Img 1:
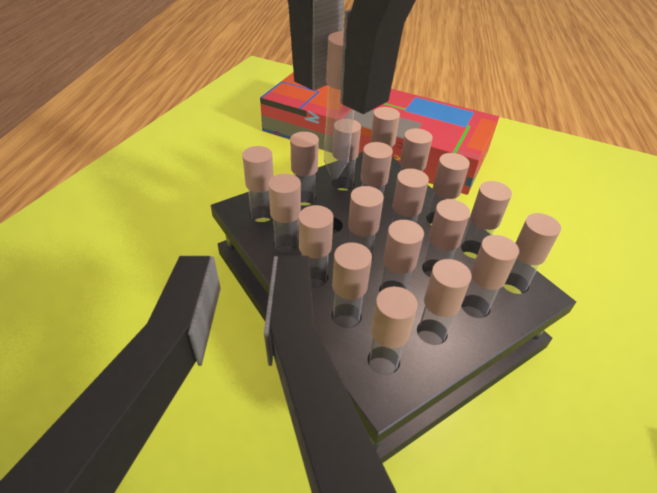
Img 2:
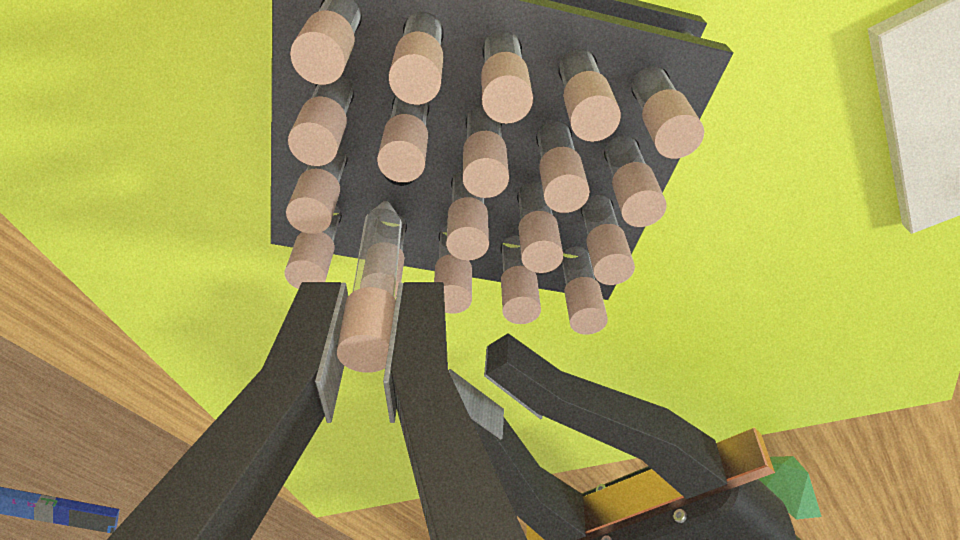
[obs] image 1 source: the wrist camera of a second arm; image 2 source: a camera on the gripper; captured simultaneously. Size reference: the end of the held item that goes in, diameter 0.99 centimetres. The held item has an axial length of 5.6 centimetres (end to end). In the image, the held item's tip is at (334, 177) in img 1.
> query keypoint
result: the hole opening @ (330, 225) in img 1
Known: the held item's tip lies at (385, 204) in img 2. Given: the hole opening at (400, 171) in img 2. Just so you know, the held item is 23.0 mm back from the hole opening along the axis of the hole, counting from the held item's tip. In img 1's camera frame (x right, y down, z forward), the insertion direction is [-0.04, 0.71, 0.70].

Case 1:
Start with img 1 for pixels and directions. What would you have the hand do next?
Move the held item 0.6 mm left and 3.3 mm toward the camera. Then push it straight in.
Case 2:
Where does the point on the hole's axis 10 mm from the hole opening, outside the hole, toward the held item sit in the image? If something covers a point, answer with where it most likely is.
(331, 207)
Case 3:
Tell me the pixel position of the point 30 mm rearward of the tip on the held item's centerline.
(340, 111)
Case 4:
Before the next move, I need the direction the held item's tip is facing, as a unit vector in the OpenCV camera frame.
[-0.06, 0.69, 0.72]
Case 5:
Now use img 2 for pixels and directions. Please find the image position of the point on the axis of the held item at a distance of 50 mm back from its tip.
(368, 334)
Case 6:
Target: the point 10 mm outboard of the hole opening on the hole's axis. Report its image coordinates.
(397, 188)
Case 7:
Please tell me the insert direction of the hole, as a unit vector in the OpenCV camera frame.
[-0.01, -0.65, 0.76]
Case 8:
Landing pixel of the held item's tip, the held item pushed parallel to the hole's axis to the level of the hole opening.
(393, 163)
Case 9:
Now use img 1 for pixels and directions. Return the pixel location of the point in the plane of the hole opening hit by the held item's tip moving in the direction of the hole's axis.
(331, 220)
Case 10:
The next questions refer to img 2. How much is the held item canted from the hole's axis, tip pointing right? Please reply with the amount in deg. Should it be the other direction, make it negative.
-2
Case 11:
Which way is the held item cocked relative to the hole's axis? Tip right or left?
left
